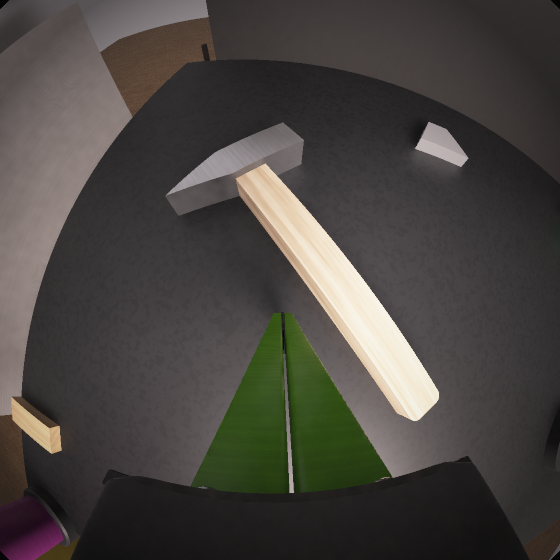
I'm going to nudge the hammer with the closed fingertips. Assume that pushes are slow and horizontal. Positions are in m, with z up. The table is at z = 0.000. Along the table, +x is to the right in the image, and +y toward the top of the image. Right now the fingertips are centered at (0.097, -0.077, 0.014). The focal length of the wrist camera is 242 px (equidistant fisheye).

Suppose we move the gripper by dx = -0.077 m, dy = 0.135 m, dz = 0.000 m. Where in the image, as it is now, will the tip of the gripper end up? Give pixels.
(197, 169)

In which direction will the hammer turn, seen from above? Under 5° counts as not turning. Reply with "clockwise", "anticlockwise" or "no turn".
clockwise

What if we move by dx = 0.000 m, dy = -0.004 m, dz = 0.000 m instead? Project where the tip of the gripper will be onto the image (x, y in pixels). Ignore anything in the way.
(282, 328)
